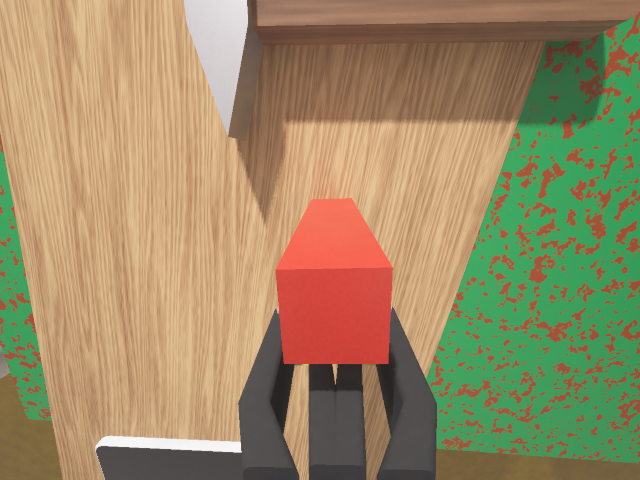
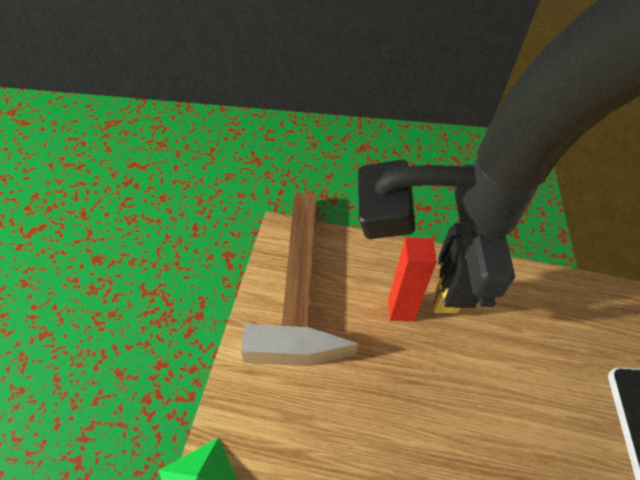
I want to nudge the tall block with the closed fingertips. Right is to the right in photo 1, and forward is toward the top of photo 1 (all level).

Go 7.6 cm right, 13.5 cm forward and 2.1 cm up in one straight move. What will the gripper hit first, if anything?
The tall block
